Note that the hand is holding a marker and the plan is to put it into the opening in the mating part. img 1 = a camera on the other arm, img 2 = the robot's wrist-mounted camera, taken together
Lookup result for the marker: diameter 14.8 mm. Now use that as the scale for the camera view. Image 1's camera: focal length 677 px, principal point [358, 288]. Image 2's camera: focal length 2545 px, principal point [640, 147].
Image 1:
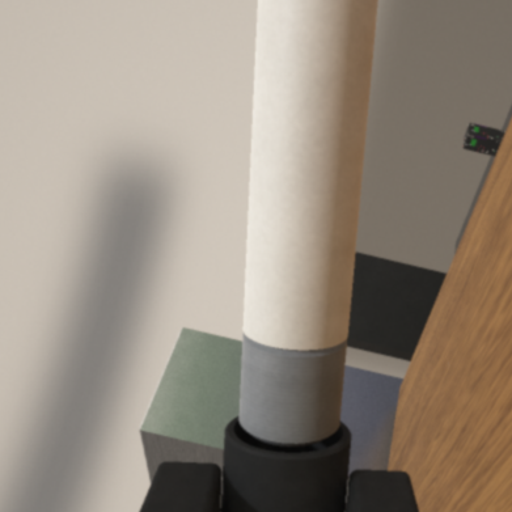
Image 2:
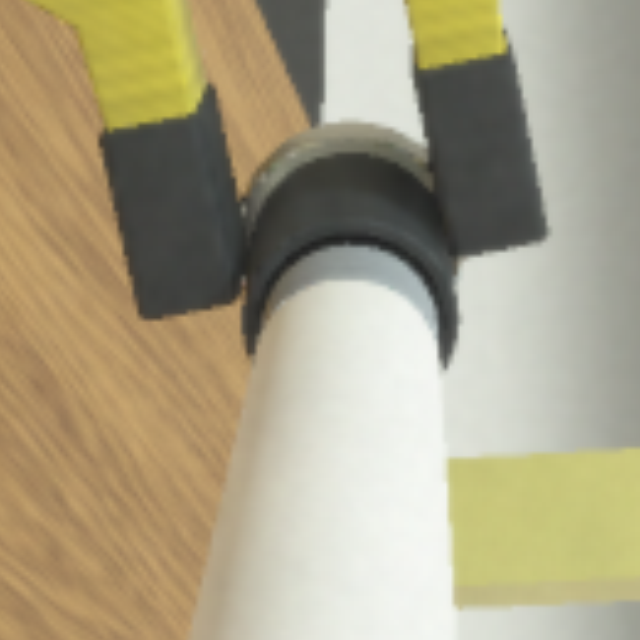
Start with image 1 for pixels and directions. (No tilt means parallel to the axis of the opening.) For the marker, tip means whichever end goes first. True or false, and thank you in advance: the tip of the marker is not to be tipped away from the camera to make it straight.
True
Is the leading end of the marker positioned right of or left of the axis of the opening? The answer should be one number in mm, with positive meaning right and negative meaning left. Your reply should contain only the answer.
0
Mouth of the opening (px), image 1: [288, 429]
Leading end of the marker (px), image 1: [289, 424]
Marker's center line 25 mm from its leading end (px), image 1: [300, 260]
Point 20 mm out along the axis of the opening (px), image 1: [297, 297]
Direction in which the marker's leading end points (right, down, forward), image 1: [-0.09, 0.96, 0.27]
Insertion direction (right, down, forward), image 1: [-0.08, 0.98, 0.19]
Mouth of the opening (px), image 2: [350, 323]
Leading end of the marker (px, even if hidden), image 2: [350, 327]
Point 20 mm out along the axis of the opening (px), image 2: [351, 403]
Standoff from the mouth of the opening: 1 mm
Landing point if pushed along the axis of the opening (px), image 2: [350, 324]
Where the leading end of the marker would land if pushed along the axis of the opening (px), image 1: [289, 429]
